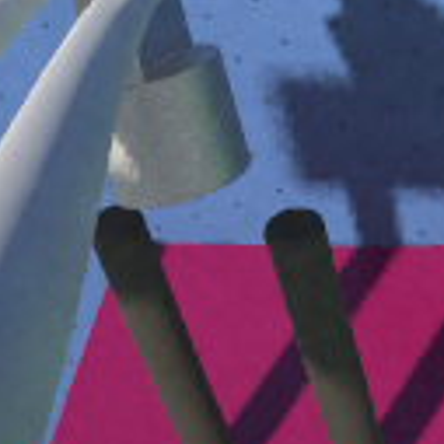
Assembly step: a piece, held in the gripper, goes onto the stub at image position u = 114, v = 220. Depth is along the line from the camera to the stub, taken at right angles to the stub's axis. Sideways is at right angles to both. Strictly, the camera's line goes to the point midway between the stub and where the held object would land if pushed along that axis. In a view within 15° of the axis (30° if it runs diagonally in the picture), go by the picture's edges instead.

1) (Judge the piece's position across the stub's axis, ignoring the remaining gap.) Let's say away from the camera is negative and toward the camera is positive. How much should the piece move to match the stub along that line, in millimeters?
-6.0 mm
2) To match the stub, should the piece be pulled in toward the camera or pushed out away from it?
Pushed out
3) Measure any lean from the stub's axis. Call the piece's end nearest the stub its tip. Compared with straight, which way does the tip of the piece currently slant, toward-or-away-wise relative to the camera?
Toward the camera
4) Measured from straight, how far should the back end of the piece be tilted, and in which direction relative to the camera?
23°, toward the camera
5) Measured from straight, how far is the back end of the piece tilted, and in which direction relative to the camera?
23°, away from the camera
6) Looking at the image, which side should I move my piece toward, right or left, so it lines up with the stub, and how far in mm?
Left, 10.0 mm
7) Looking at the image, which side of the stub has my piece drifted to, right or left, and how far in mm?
Right, 10.0 mm
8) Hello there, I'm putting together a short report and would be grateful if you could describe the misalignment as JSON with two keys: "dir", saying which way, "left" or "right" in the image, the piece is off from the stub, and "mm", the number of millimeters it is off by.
{"dir": "right", "mm": 10.0}
